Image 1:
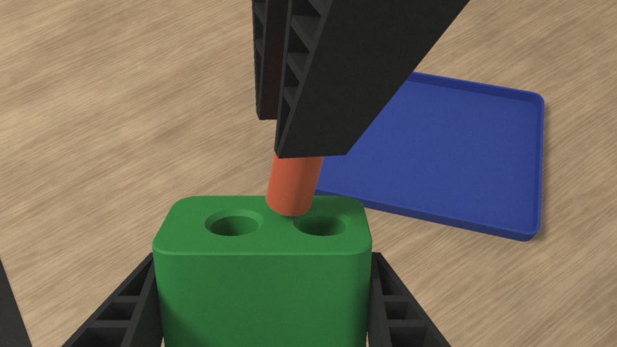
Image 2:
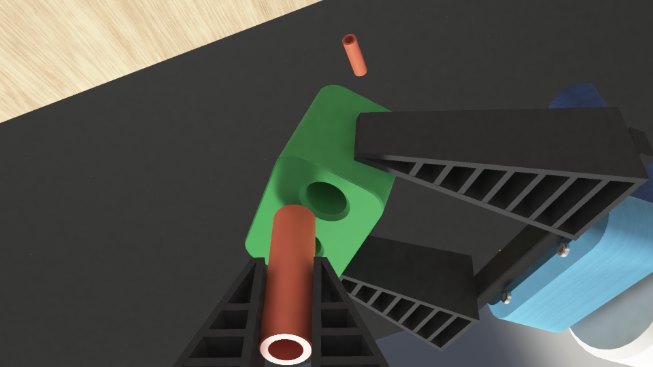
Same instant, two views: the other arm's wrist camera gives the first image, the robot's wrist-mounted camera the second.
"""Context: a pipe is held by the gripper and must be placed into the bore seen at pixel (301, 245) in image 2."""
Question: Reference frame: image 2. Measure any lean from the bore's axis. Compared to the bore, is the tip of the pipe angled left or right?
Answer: Left.

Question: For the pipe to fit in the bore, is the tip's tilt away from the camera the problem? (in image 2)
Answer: Yes

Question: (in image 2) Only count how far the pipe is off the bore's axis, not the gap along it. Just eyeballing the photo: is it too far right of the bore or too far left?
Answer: It's too far left.

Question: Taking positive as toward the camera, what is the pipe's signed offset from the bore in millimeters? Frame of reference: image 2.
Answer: +14.8 mm
